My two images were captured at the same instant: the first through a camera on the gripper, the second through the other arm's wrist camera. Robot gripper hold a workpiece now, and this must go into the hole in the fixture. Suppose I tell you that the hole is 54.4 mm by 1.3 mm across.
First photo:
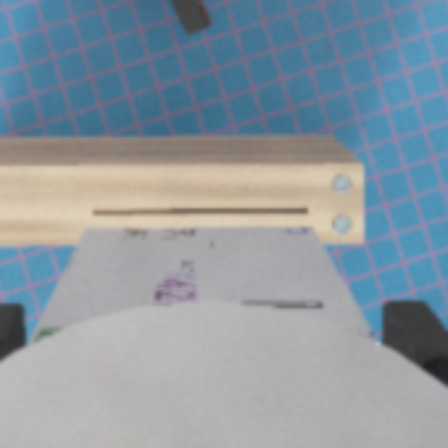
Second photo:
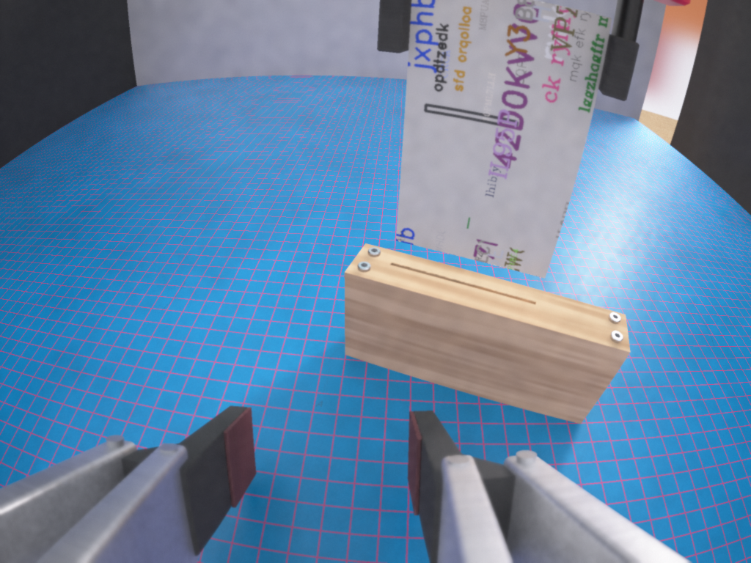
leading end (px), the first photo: (198, 228)
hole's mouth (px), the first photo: (201, 211)
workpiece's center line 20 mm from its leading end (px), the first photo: (199, 255)
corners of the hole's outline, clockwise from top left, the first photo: (96, 209), (305, 208), (305, 213), (96, 214)
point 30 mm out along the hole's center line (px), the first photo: (200, 247)
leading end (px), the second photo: (469, 258)
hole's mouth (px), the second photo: (462, 282)
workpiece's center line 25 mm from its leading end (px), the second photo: (482, 194)
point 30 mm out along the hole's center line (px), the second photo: (478, 209)
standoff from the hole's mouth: 9.9 mm
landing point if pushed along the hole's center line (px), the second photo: (464, 280)
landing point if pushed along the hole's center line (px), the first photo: (199, 217)
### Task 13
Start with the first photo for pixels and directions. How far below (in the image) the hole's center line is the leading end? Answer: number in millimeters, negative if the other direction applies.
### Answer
1.6
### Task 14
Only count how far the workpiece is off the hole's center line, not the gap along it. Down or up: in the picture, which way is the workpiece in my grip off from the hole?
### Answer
down
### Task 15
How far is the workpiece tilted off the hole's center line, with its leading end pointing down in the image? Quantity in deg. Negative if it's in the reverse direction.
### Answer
0.0
